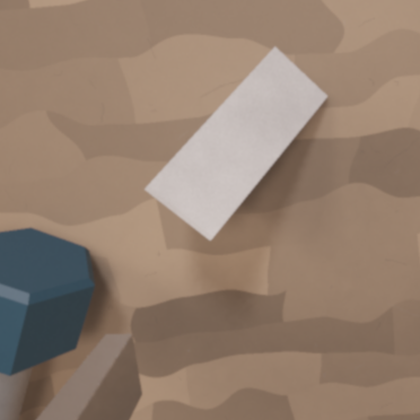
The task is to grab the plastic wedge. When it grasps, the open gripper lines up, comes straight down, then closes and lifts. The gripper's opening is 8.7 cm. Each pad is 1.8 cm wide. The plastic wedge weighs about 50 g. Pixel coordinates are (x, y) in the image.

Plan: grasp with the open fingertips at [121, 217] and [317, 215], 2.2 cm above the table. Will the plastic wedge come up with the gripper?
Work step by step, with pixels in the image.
Way in: clear.
The fingers overlap it by 2.5 cm from their tips.
They only catch its edge, so the first finger pushes it aside.
Answer: No
